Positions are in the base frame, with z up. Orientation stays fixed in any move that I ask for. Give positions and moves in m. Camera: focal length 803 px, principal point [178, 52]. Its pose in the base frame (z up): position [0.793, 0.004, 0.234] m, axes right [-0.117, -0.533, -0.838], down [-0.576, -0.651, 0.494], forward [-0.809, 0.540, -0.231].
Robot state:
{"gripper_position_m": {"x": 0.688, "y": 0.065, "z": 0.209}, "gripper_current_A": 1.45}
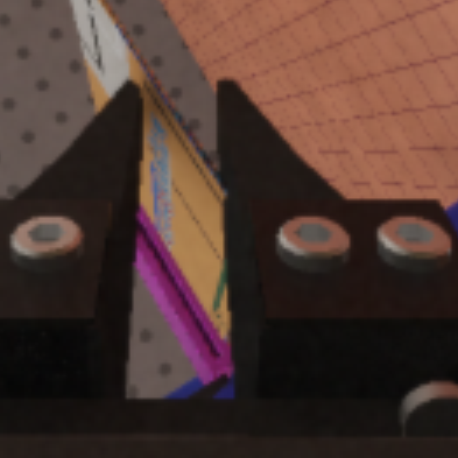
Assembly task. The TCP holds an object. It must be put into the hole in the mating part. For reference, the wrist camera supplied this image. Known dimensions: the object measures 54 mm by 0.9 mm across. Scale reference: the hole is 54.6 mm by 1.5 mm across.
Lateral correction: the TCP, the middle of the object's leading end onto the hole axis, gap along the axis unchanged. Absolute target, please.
{"x": 0.688, "y": 0.065, "z": 0.209}
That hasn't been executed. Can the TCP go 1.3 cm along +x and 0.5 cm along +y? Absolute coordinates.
{"x": 0.701, "y": 0.070, "z": 0.209}
